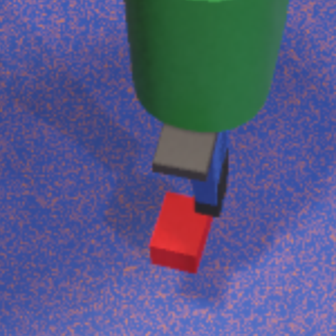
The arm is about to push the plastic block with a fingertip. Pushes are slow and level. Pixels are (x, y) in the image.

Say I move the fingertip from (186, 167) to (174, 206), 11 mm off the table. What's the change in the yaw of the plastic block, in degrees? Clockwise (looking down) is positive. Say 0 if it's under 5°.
-11

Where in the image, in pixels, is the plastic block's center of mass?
(181, 233)
